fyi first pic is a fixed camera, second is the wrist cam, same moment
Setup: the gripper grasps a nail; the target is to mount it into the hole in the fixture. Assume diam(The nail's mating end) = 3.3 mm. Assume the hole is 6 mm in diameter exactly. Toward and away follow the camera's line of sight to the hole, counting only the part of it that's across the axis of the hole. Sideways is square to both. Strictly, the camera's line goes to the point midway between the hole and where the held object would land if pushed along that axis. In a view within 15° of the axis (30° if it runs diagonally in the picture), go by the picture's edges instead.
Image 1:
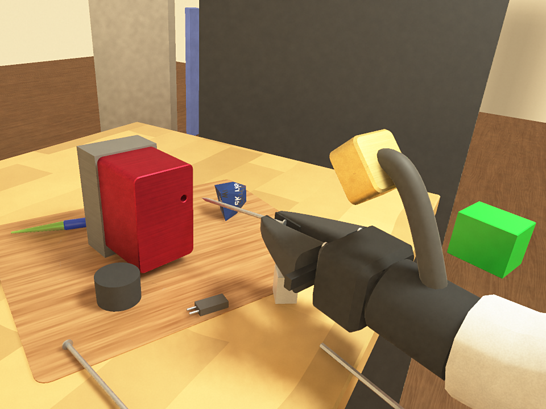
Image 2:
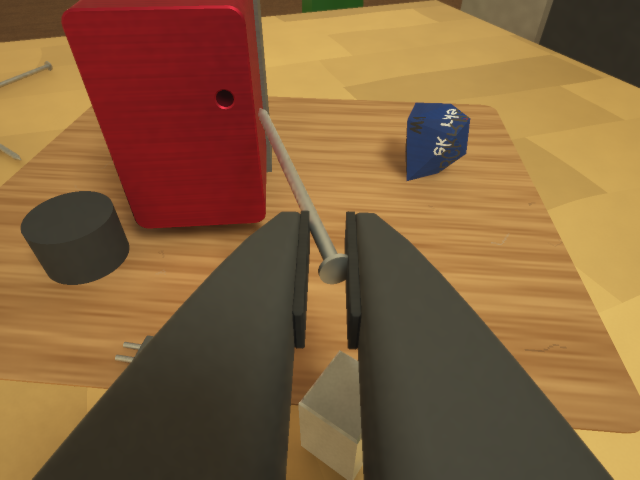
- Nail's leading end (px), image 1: (201, 198)
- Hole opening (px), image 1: (184, 198)
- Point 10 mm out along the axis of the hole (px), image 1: (191, 202)
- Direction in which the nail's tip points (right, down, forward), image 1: [-0.85, -0.26, 0.45]
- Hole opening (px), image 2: (224, 99)
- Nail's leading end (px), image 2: (260, 108)
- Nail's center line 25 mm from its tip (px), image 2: (276, 143)
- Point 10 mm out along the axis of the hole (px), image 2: (222, 112)
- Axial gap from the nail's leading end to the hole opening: 7.9 mm
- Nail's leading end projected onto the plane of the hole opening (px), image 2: (260, 98)
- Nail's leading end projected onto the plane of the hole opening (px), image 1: (195, 194)
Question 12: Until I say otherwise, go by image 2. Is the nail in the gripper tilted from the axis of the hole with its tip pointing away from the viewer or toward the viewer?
Away
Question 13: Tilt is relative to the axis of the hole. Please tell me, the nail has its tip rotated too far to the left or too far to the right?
Too far to the left.
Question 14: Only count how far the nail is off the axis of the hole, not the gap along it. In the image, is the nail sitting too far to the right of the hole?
Yes
